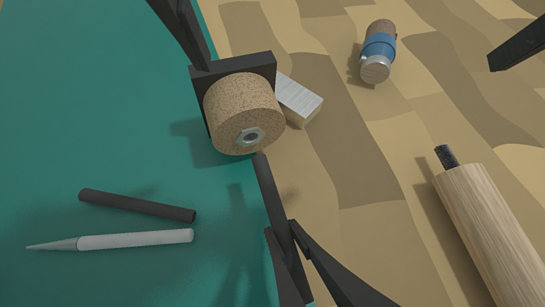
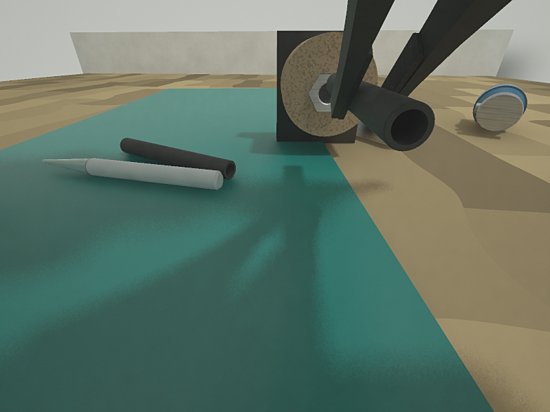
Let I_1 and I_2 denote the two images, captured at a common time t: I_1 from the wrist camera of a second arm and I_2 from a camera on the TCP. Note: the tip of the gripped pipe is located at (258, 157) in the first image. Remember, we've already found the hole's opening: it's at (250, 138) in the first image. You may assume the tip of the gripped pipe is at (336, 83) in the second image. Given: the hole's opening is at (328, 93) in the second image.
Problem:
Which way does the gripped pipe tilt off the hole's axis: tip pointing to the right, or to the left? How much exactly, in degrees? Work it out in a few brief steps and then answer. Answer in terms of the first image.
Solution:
Tip at (258, 157)
50 mm back along its center line: (285, 243)
If it were straight, that would be at (288, 242)
The difference has a component of 3.3 px to the left
At about 2.03 px/mm, that's 3.3 / 2.03 = 1.6 mm
Its rear end leans asin(1.6 / 50) = 2° that way, so its tip points to the right
So: 2 degrees right
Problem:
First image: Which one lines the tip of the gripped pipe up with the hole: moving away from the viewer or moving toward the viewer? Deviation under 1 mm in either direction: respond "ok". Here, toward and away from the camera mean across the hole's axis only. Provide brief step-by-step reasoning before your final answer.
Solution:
The first image: tip at (258, 157), hole at (250, 138)
The second image: tip at (336, 83), hole at (328, 93)
Let g be the gap along the axis, d the offset away from the first image's camera, and s the offset to the right in the first image
s ≈ 0.7 mm
In the first image it looks 12.5 mm out along the axis: 0.85 g + 0.53 d = 12.5
In the second image it looks -5.0 mm across the axis (down is positive): 0.74 d - 0.68 s = -5.0
Solving: g = 18.5 mm, d = -6.1 mm
So: away
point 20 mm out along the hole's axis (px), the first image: (259, 164)
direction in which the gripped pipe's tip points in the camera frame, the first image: [-0.29, -0.84, 0.46]
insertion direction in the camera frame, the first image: [-0.32, -0.83, 0.45]
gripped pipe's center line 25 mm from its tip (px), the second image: (348, 91)
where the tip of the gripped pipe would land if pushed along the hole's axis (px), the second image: (329, 80)
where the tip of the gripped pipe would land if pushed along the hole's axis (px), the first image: (249, 132)
